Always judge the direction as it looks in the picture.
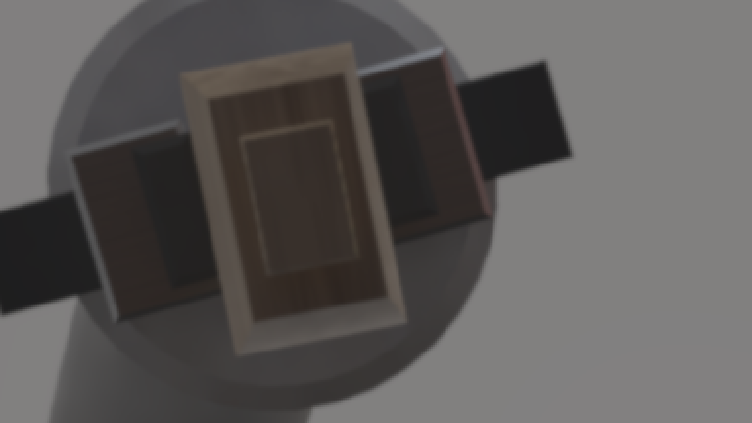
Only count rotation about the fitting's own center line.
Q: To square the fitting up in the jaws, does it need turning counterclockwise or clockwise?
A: Counterclockwise
